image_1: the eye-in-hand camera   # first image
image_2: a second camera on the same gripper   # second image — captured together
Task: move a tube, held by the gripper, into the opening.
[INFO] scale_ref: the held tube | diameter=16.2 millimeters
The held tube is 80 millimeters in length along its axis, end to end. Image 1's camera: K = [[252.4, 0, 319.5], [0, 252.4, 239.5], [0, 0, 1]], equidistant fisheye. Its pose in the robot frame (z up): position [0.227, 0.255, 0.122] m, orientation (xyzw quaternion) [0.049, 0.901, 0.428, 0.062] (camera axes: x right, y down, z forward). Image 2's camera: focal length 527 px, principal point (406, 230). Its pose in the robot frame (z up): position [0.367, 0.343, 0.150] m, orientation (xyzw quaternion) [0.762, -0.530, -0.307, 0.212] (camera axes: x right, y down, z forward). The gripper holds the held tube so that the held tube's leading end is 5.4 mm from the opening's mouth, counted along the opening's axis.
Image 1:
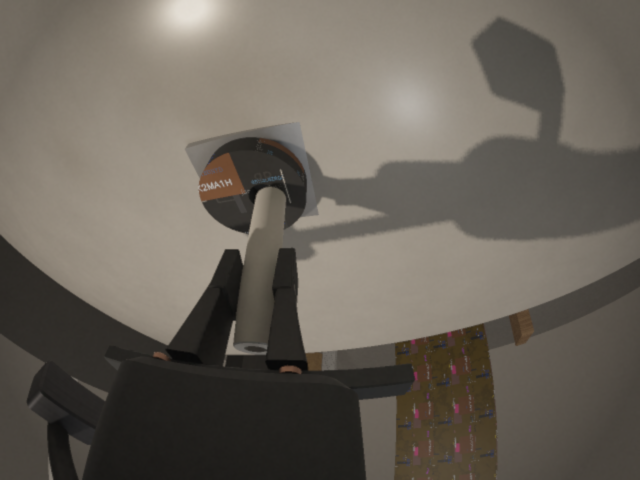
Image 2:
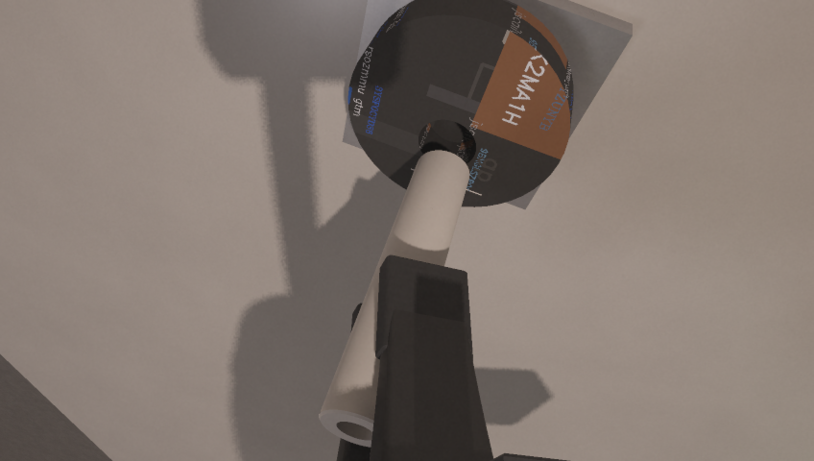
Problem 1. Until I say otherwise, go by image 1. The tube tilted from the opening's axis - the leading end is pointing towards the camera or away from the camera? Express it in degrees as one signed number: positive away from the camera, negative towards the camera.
1

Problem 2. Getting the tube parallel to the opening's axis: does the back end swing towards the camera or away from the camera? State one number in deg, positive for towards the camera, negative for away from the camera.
-1

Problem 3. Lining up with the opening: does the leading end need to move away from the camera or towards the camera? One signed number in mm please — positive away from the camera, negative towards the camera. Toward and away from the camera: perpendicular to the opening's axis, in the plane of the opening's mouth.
3.9

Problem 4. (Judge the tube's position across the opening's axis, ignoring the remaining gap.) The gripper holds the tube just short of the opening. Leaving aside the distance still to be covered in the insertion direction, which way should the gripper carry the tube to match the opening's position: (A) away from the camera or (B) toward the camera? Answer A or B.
A

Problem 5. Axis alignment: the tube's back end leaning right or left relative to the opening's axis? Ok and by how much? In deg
right, 1°

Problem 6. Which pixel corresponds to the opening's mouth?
(263, 196)

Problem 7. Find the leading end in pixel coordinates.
(271, 198)

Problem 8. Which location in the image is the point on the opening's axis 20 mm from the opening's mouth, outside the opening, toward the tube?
(258, 221)

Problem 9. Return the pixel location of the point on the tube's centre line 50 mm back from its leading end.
(261, 278)

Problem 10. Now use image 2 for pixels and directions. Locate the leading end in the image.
(442, 171)

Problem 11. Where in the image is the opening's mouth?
(446, 144)

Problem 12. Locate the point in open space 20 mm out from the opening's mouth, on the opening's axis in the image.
(431, 188)

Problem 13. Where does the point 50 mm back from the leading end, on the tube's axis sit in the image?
(396, 308)

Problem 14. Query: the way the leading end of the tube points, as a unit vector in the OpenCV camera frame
[0.26, -0.72, 0.64]

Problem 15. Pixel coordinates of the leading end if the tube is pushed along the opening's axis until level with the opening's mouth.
(446, 160)

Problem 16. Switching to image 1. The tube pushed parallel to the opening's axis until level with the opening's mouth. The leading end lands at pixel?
(272, 192)

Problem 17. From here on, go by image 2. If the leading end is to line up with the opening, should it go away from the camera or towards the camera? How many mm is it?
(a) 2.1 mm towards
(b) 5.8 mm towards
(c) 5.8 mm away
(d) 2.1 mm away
b

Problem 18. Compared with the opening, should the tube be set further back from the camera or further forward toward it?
Further forward

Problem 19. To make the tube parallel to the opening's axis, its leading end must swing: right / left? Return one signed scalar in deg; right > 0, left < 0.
0

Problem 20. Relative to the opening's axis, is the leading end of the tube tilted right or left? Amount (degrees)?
0°
